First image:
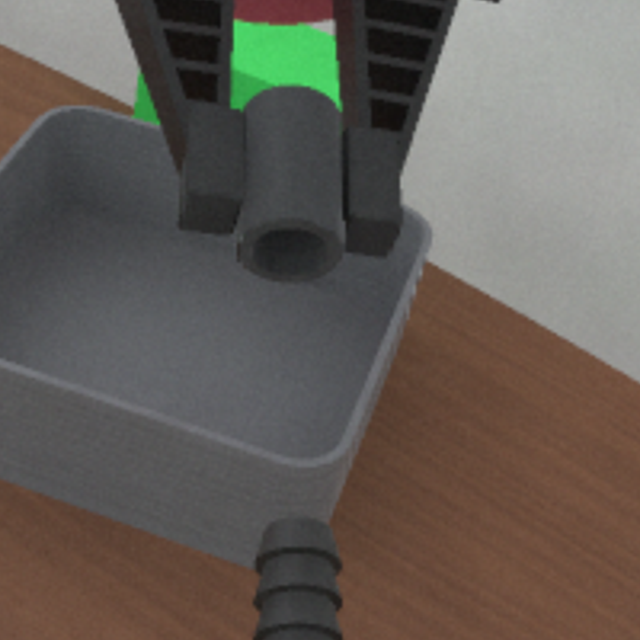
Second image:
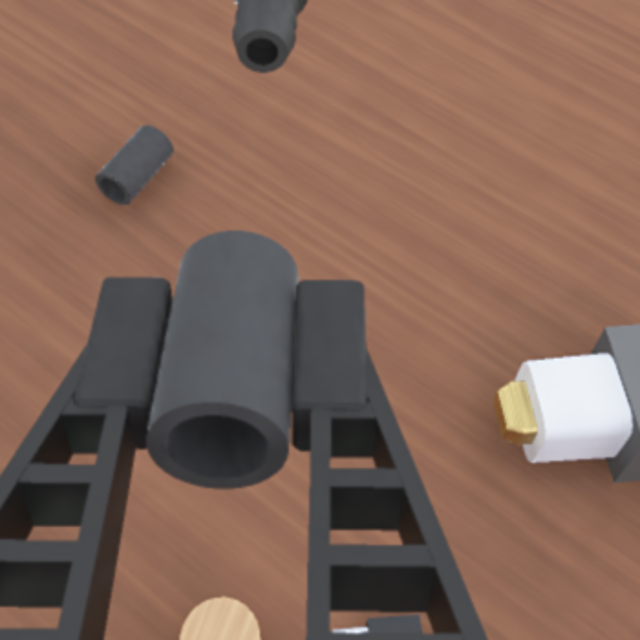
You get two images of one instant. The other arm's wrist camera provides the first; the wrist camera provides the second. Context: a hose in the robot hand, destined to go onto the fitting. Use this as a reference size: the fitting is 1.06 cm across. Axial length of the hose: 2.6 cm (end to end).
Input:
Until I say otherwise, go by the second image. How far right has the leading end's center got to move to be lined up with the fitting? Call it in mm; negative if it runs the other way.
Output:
-1
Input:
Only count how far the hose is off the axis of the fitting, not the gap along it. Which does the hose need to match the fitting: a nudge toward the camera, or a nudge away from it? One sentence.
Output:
It needs a nudge toward the camera.
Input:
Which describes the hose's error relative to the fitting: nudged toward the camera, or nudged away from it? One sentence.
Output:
It's nudged away from the camera.
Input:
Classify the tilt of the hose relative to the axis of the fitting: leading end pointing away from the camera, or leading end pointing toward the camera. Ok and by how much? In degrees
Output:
Away, 2 deg
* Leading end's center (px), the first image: x=290, y=252
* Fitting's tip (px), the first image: x=298, y=532
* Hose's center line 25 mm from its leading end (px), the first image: x=290, y=125
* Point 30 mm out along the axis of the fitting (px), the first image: x=298, y=332
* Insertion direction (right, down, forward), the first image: [0.00, 0.91, -0.40]
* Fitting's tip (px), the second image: x=262, y=51
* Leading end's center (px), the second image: x=239, y=273
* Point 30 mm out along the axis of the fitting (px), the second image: x=246, y=171
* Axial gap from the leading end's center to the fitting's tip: 46 mm
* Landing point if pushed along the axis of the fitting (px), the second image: x=265, y=68
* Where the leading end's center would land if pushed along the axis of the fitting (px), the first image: x=288, y=544
